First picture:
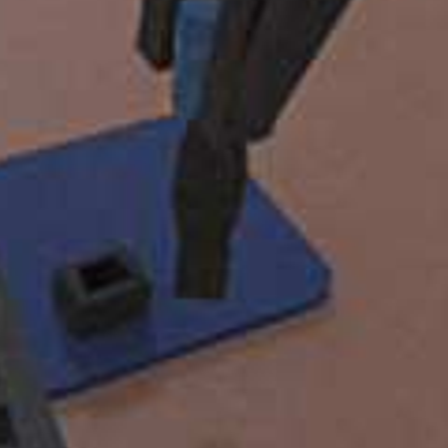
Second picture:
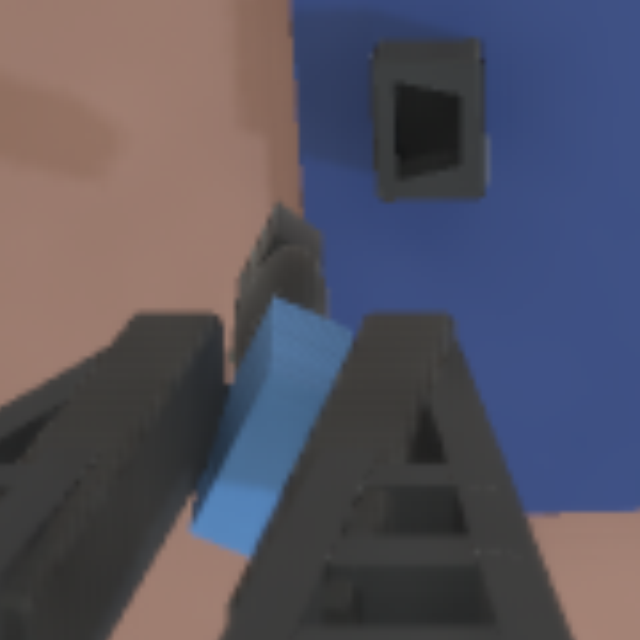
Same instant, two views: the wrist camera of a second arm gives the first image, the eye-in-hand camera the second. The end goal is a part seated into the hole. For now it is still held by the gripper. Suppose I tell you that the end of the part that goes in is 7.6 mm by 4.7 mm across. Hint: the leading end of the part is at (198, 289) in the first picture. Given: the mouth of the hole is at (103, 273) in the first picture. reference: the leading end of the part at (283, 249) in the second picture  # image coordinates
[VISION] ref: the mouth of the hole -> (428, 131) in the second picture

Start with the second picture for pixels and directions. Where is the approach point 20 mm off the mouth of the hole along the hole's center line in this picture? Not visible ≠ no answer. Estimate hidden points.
(416, 195)
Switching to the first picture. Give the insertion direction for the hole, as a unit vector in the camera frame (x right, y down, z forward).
[-0.11, 0.74, 0.67]
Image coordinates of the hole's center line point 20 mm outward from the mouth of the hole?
(114, 174)
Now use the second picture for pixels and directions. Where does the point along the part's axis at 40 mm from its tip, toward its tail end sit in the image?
(273, 427)
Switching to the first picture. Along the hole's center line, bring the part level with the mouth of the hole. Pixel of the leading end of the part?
(194, 309)
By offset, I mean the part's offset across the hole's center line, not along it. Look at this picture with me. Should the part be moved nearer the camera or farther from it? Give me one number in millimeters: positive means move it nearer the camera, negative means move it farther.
-5 mm
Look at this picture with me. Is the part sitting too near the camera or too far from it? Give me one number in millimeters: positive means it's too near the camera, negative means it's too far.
+5 mm
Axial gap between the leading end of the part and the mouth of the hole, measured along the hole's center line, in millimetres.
4 mm
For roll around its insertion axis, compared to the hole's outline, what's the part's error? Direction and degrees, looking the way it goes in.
Clockwise 28°
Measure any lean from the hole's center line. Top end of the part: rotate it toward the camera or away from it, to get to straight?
Toward
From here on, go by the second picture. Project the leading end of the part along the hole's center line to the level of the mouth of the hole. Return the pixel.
(289, 234)
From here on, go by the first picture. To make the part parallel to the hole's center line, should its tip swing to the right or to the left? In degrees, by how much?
Left, 3°
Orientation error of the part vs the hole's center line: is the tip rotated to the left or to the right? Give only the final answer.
Right
